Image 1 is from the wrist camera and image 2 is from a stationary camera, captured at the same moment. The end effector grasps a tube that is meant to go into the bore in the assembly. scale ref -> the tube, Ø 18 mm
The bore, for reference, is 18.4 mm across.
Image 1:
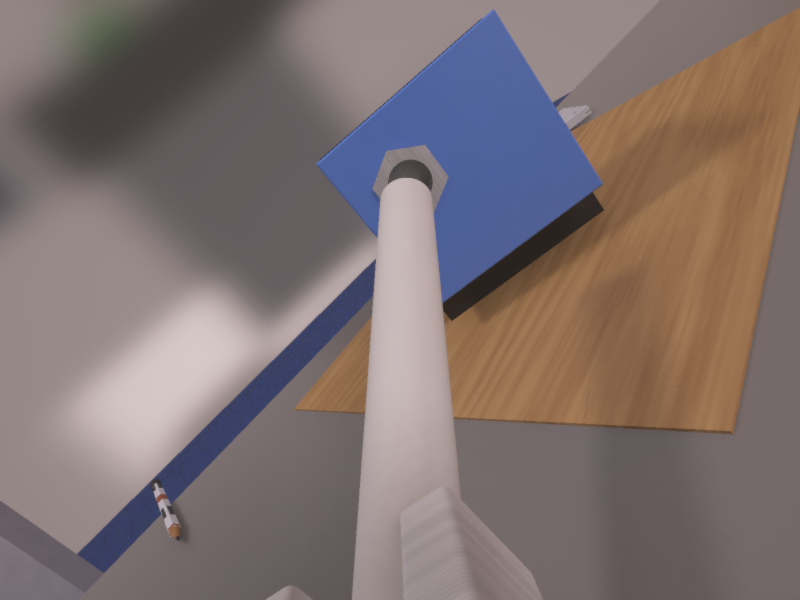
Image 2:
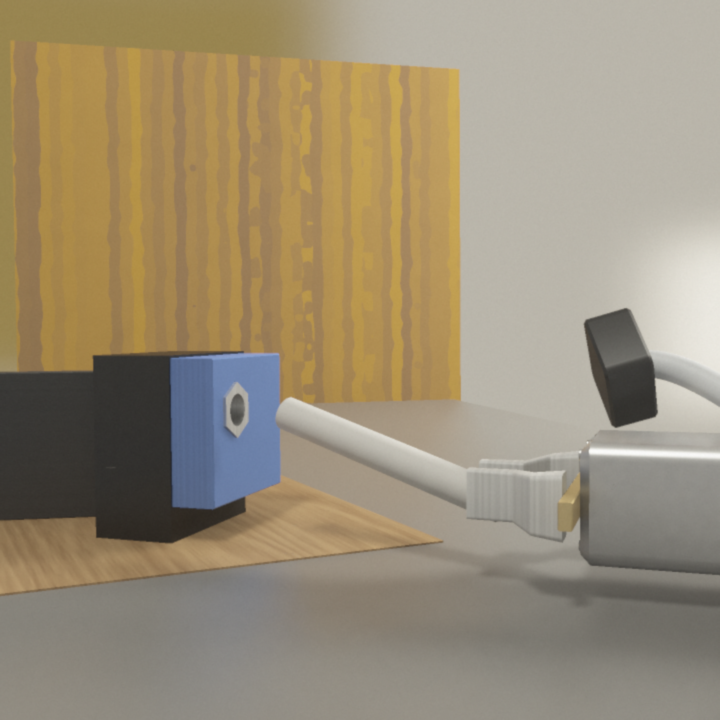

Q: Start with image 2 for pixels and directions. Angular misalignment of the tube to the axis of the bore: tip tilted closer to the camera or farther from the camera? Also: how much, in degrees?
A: farther, 14°

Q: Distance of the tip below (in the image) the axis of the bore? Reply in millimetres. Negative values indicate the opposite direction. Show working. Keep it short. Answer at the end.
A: Tip at (286,413), bore at (237,409)
Gap along the axis ≈ 31.8 mm
Pushed straight in, it lands at (234,411)
Its miss has a component of 2.2 px down in the image
Scale that way ≈ 1.8 px/mm
Offset = 2.2 / 1.8 = 1.2 mm
Final answer: +1.2

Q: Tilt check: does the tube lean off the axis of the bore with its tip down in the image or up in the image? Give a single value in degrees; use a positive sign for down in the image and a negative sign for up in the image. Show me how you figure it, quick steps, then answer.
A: Tip at (286,413)
50 mm back along its center line: (359,444)
If it were straight, that would be at (373,415)
The difference has a component of 28.6 px down in the image
At about 1.92 px/mm, that's 28.6 / 1.92 = 14.9 mm
Its rear end leans asin(14.9 / 50) = 17° that way, so its tip points up in the image
Final answer: -17

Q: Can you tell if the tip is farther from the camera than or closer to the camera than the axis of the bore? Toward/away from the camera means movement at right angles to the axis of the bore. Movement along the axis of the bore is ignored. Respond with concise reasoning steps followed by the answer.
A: Tip at (286,413), bore at (237,409)
Gap along the axis ≈ 31.8 mm
Pushed straight in, it lands at (234,411)
Its miss has a component of 3.4 px closer to the camera
Scale that way ≈ 0.81 px/mm
Offset = 3.4 / 0.81 = 4.2 mm
Final answer: closer

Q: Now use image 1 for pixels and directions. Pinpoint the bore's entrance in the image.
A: (410,182)

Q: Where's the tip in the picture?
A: (406,201)

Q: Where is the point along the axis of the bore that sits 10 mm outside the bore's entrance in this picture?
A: (411,185)

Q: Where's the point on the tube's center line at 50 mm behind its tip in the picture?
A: (407,297)

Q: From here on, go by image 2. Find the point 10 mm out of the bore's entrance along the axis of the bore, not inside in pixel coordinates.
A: (253,410)

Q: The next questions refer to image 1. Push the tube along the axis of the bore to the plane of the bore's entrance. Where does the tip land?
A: (403,191)

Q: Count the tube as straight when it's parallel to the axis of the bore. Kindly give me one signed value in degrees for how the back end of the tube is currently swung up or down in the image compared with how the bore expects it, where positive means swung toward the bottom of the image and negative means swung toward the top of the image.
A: +22°
